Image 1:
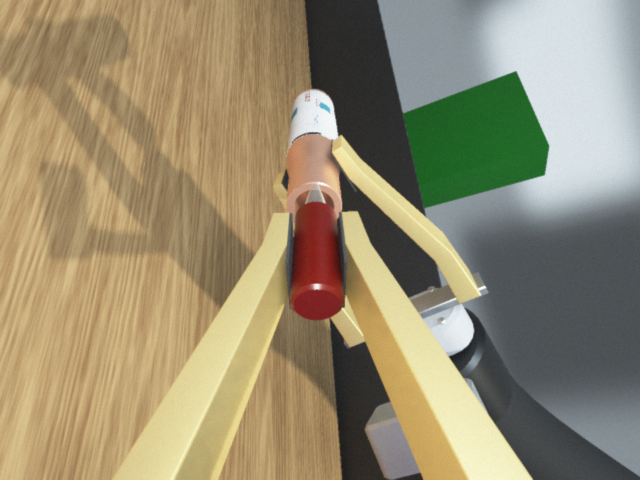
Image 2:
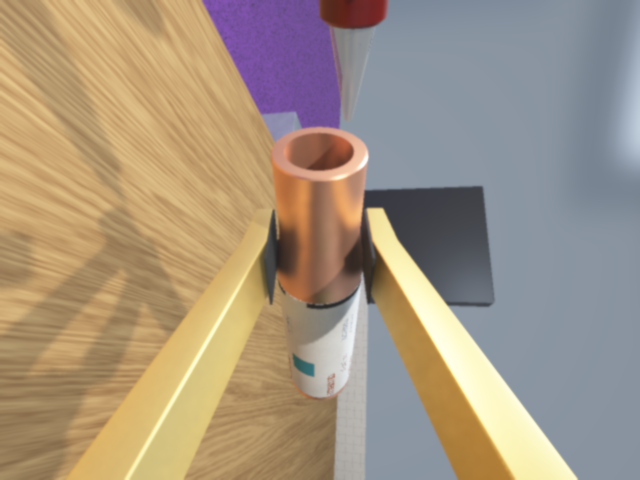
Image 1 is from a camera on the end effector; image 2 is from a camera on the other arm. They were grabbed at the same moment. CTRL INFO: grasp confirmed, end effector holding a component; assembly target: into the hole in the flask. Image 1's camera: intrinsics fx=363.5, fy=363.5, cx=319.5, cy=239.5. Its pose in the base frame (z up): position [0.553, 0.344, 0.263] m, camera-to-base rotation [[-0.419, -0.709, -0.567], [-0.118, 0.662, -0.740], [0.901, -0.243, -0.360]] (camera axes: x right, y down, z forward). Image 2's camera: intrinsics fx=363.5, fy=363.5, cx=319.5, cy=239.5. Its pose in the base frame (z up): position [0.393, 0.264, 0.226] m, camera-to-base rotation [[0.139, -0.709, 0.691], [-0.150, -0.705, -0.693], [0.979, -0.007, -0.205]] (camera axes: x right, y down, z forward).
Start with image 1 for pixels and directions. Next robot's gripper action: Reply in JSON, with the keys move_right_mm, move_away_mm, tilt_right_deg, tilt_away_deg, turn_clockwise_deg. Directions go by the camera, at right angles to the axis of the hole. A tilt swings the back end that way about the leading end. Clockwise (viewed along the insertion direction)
{"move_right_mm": -0.6, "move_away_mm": 13.5, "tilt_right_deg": 0, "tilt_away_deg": -1, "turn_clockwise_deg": 0}
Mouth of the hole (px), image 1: (314, 207)
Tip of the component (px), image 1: (315, 183)
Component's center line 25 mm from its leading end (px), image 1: (315, 219)
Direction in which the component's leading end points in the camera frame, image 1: [-0.02, -0.63, 0.77]
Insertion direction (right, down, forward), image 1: [-0.02, -0.62, 0.79]
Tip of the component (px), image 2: (347, 119)
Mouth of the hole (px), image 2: (319, 150)
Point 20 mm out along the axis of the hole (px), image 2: (318, 69)
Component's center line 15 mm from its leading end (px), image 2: (350, 60)
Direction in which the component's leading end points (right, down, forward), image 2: [0.01, 0.69, 0.73]
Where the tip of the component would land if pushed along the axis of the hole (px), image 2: (347, 128)
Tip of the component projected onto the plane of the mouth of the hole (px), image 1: (315, 180)

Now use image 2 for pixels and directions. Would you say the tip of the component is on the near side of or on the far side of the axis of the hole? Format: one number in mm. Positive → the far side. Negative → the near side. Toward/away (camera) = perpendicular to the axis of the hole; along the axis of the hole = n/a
+11.4

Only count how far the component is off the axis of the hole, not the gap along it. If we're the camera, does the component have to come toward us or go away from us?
toward us
